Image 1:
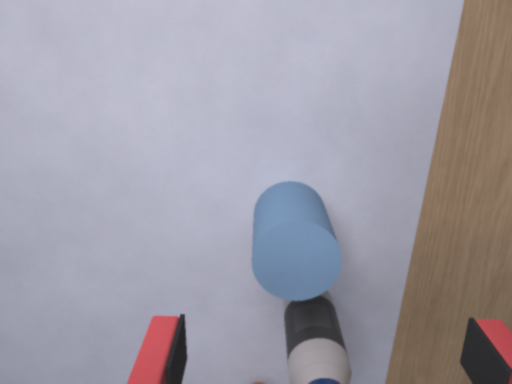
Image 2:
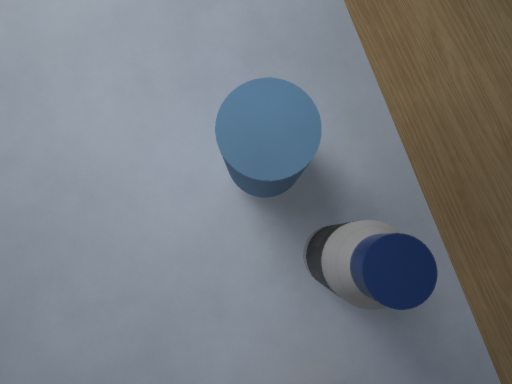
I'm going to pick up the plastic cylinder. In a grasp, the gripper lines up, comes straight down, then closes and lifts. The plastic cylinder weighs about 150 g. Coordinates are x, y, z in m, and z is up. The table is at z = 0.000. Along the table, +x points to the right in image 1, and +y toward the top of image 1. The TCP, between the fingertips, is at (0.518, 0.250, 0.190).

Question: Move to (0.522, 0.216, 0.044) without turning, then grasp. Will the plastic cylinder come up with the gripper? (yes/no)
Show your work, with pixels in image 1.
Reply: Open fingertips: (231, 235) and (366, 237)
Their height above the table: 0.044 m
Way in: clear.
The fingers overlap it by 0.029 m from their tips.
Width at the pads: 0.054 m
Once gripped, the pads press on it head-on.
Weight: about 150 g
Center of mass: (292, 235), 0.003 m horizontally from the middle of where it's gripped
The pads can hold that.
Answer: yes

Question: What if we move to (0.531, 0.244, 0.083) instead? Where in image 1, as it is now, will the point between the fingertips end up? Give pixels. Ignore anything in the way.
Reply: (321, 222)

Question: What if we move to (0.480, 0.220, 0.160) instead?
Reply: (218, 351)
